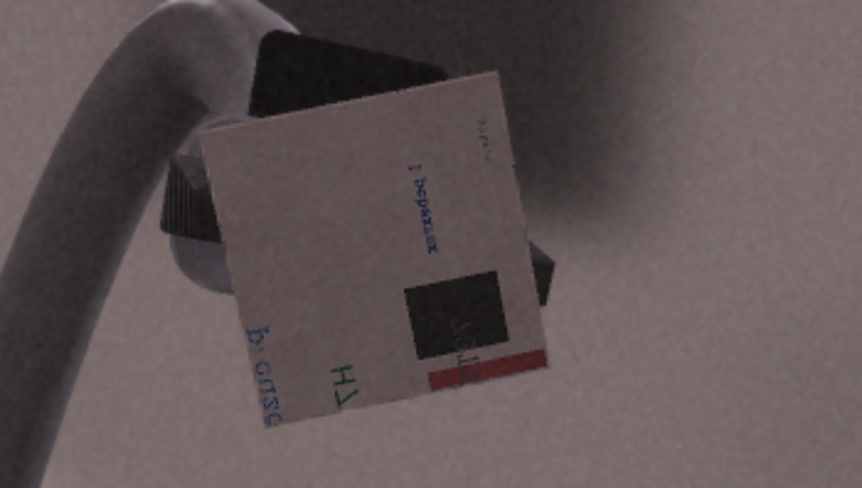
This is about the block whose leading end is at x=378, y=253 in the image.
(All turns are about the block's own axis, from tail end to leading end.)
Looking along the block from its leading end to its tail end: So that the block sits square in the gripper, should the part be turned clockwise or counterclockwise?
Clockwise

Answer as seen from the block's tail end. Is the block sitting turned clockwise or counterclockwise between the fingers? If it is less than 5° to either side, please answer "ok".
Clockwise
